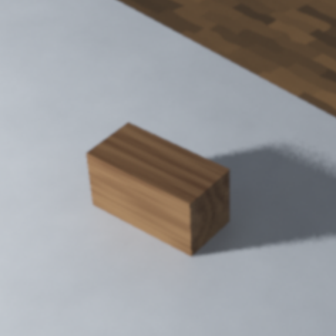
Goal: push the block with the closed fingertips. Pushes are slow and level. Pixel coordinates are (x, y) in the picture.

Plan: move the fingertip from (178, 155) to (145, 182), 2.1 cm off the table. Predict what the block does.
It slides, and turns counterclockwise by about 20° (seen from above).

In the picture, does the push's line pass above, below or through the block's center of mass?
Above it

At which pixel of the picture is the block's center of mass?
(159, 187)
